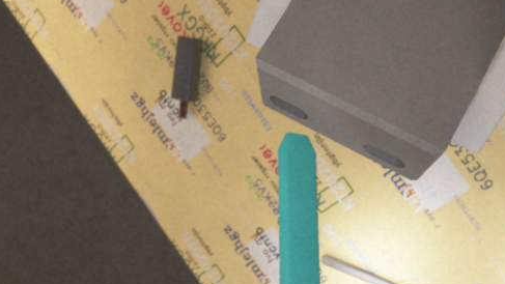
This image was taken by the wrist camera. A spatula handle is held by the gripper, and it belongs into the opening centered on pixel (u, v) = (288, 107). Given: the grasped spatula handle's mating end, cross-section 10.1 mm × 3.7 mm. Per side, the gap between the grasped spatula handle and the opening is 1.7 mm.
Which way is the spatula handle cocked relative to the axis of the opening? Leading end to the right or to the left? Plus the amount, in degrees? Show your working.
Leading end at (296, 135)
30 mm back along its center line: (299, 260)
If it were straight, that would be at (232, 242)
The difference has a component of 65.9 px to the right
At about 4.39 px/mm, that's 65.9 / 4.39 = 15.0 mm
Its back end leans asin(15.0 / 30) = 30° that way, so its leading end points to the left
Answer: 30 degrees left
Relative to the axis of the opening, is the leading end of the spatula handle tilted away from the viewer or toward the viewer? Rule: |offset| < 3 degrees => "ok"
Away
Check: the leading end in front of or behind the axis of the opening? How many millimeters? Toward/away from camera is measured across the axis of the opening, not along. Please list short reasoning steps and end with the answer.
Leading end at (296, 135), opening at (288, 107)
Gap along the axis ≈ 15.6 mm
Pushed straight in, it lands at (327, 83)
Its miss has a component of 40.6 px toward the viewer
Scale that way ≈ 1.47 px/mm
Offset = 40.6 / 1.47 = 27.6 mm
Answer: 27.6 mm in front
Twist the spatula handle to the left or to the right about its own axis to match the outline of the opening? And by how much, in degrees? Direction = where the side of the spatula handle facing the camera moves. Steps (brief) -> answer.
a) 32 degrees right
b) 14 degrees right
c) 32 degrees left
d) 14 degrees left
Across its leading end, its midline runs from (286, 133) to (307, 137)
Matched to the opening, that would run from (284, 135) to (309, 134)
So it's rolled about 32° to the right
Answer: c
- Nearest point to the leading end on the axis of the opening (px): (263, 149)
